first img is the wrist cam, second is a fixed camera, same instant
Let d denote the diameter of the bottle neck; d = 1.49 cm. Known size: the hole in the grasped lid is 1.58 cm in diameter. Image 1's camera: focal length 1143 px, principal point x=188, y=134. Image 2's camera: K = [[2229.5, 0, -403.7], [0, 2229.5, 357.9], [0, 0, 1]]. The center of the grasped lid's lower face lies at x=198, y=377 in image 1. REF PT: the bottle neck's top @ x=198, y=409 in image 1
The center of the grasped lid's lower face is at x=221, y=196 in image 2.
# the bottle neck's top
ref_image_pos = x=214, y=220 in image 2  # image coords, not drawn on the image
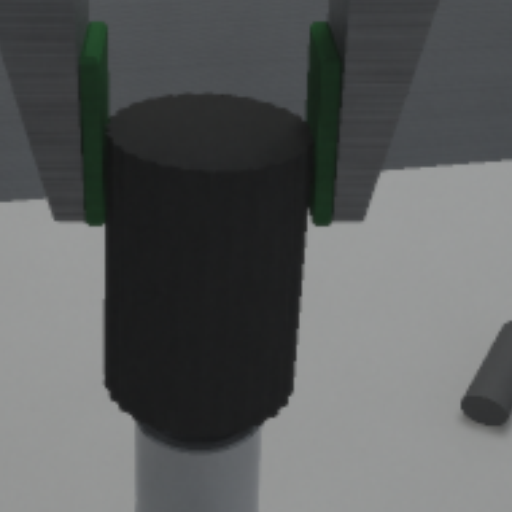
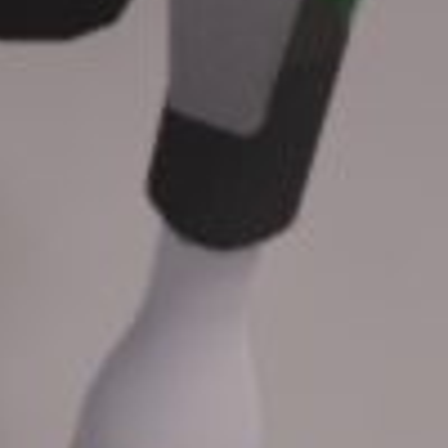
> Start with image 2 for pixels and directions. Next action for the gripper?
Swing the grasped lid's top 2.1 deg to the far side, pivoting on its bottom. Then push it straight on.
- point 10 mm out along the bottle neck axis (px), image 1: x=199, y=337
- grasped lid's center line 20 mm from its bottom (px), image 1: x=205, y=221
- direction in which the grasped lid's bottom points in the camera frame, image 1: [-0.04, 0.92, 0.38]
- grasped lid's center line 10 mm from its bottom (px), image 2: x=235, y=141
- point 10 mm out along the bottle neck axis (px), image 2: x=226, y=163
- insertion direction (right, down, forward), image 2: [0.00, 0.76, 0.64]
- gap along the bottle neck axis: 4.3 mm
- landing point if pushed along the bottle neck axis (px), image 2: x=215, y=220
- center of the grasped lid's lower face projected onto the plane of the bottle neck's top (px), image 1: x=198, y=408
